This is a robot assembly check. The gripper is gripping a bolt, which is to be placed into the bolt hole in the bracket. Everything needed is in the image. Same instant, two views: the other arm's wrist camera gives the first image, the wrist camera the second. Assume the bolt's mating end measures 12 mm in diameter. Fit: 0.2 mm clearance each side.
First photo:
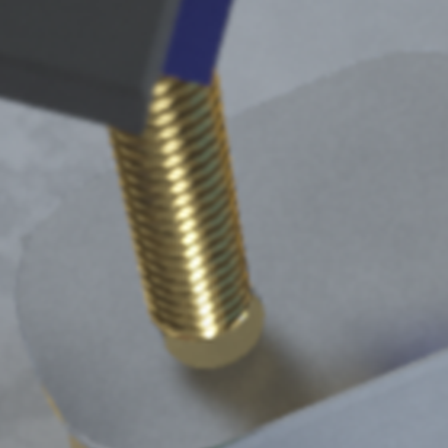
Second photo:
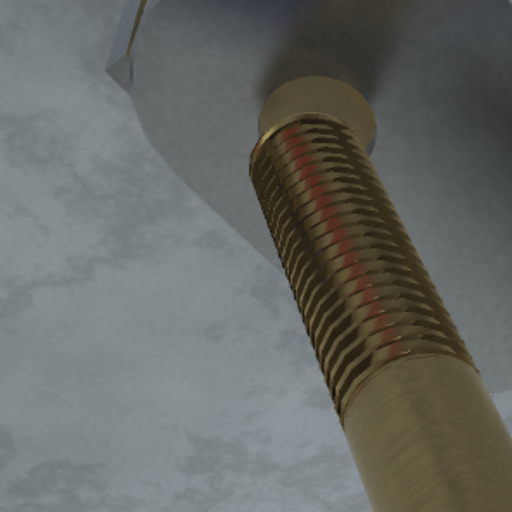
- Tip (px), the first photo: (199, 302)
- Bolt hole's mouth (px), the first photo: (211, 319)
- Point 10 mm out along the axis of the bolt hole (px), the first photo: (193, 278)
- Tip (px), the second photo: (306, 162)
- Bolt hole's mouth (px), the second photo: (317, 130)
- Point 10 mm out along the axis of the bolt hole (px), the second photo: (316, 178)
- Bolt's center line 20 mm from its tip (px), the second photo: (353, 269)
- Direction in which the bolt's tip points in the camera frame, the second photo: [-0.33, -0.60, 0.73]
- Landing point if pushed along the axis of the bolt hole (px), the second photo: (307, 132)
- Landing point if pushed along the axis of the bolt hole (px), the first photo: (210, 327)
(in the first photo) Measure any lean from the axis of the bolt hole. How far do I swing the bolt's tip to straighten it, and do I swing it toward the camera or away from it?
10°, away from the camera
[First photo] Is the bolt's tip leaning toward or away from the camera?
It's leaning toward the camera.
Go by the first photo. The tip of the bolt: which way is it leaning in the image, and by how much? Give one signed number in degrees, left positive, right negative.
8°
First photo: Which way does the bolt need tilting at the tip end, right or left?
Right
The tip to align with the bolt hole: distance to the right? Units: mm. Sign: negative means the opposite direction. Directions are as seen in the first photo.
0
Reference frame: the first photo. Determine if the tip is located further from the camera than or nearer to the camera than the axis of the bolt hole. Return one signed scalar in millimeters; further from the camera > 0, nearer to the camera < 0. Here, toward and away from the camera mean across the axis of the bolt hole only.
-1
